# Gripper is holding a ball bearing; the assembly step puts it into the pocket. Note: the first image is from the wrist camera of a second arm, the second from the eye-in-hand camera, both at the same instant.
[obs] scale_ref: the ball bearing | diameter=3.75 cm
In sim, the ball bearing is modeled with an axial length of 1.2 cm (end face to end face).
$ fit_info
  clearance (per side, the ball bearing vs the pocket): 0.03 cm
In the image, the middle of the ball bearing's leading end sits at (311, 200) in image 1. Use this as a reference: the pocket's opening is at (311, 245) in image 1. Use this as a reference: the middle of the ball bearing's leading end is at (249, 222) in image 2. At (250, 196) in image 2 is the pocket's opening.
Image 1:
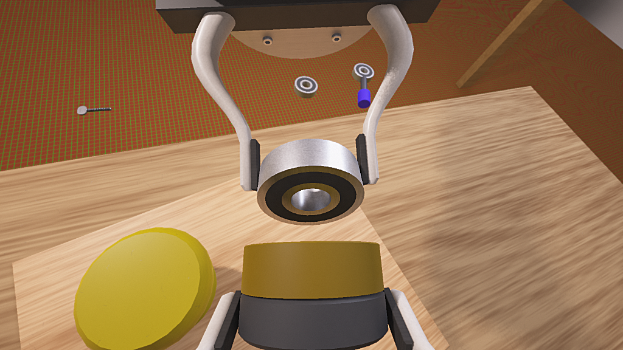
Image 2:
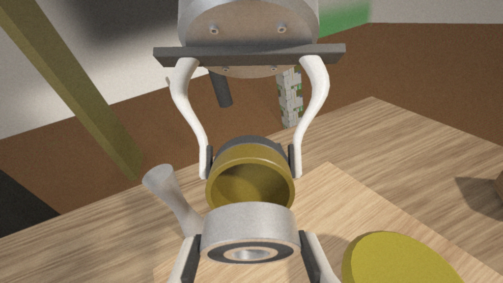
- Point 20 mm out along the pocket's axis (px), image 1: (310, 187)
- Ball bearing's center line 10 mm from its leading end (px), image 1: (309, 178)
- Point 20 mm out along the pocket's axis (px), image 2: (249, 232)
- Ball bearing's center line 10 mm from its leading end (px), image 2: (250, 249)
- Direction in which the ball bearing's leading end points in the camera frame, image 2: [-0.04, -0.73, 0.68]
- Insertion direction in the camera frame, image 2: [0.00, -0.46, 0.89]
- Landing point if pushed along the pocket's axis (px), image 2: (250, 196)
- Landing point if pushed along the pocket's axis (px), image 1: (311, 245)
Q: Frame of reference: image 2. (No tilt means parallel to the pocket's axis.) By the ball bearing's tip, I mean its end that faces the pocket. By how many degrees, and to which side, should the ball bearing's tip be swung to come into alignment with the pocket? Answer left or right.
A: 3 degrees, right
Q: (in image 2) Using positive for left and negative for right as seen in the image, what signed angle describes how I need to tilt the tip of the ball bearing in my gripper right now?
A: -3°
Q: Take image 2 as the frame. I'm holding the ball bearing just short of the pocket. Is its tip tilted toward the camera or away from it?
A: Toward the camera.
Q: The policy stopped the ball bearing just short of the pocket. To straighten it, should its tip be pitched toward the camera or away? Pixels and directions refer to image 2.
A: Its tip should be pitched away from the camera.
